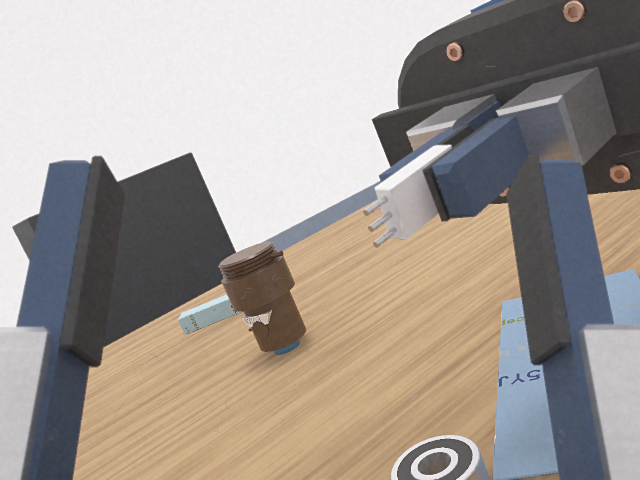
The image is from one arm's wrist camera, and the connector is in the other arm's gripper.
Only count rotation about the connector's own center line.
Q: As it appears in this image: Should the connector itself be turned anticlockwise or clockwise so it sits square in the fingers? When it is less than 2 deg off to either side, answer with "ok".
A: Anticlockwise

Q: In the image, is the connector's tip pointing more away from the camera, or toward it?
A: Toward
